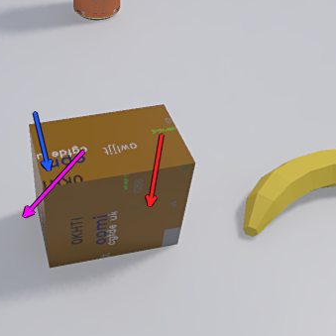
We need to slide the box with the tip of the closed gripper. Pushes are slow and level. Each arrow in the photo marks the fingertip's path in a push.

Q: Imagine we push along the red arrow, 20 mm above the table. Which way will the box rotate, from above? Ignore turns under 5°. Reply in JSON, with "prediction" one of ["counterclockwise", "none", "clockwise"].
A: {"prediction": "clockwise"}
